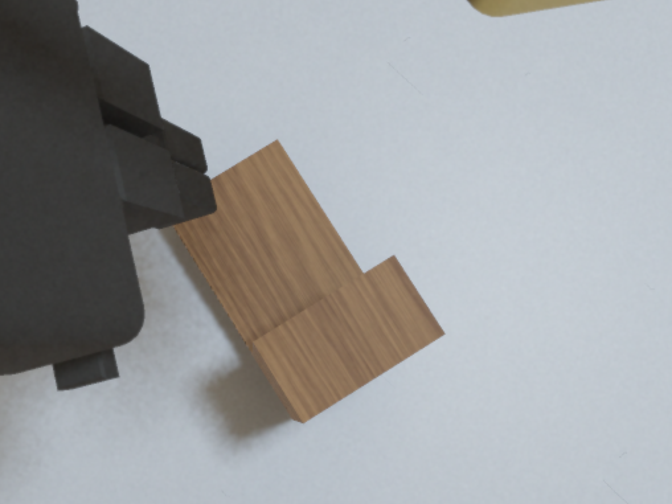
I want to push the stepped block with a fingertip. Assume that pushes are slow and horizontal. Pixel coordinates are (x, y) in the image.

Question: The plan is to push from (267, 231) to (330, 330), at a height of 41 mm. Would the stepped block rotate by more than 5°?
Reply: No
